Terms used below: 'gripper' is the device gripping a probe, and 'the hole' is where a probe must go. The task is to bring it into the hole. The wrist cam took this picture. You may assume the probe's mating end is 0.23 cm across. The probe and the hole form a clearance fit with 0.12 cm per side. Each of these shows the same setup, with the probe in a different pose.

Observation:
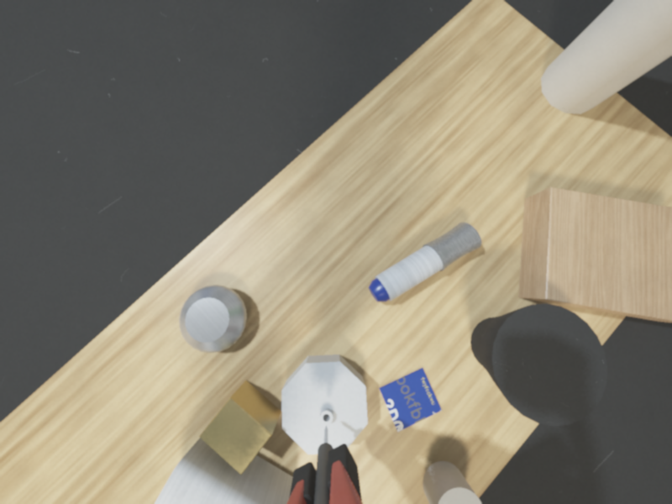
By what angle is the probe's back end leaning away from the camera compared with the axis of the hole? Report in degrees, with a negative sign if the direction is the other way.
7
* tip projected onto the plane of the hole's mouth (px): [326, 417]

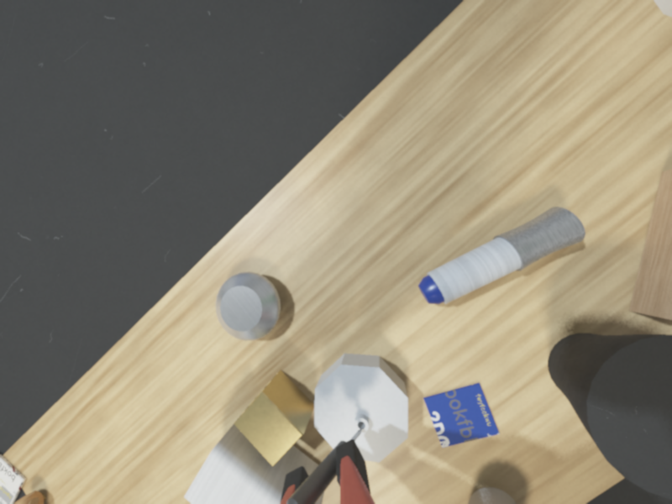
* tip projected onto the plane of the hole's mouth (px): [362, 428]

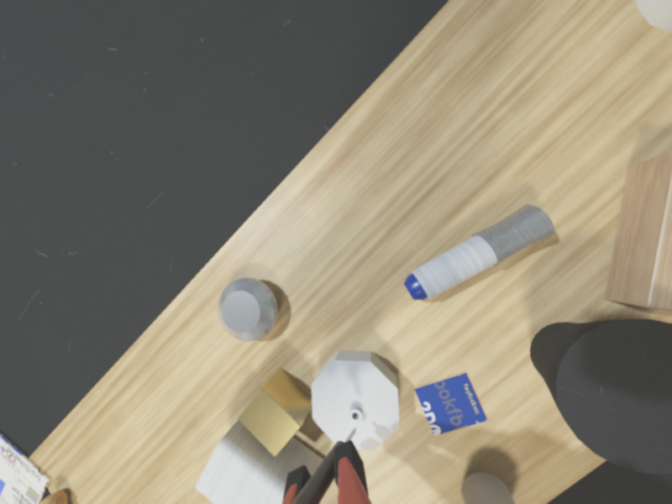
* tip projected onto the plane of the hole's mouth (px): [358, 417]

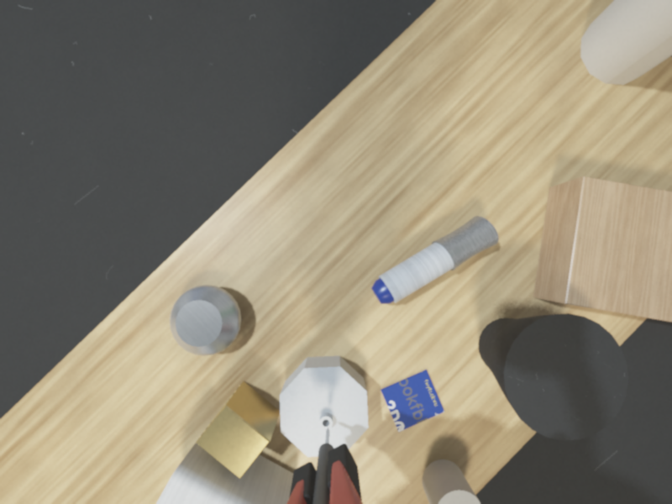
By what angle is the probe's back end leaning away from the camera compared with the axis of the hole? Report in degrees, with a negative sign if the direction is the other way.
-1
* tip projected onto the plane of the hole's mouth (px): [328, 421]

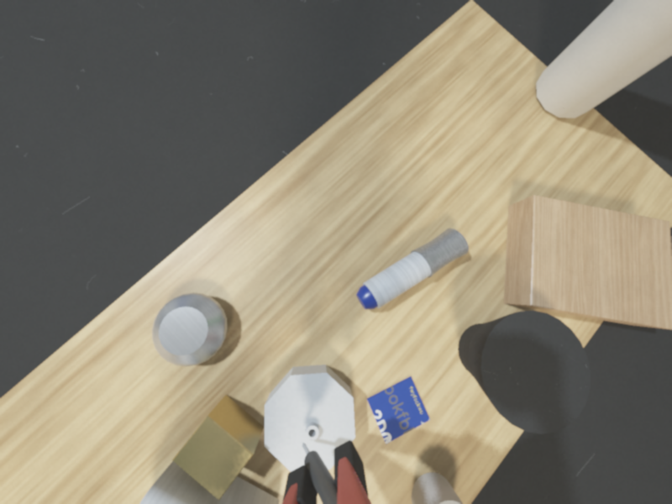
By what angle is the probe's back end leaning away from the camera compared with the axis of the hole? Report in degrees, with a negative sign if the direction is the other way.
-6
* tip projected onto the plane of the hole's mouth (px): [302, 439]

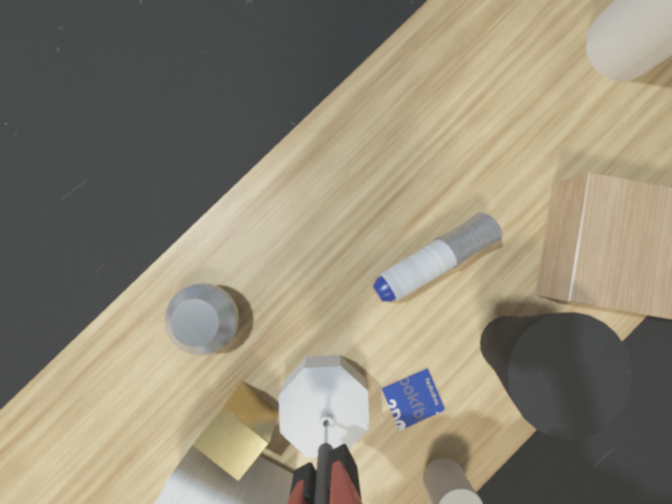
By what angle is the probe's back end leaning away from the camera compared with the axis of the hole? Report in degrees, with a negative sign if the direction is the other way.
0
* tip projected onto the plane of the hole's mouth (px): [326, 423]
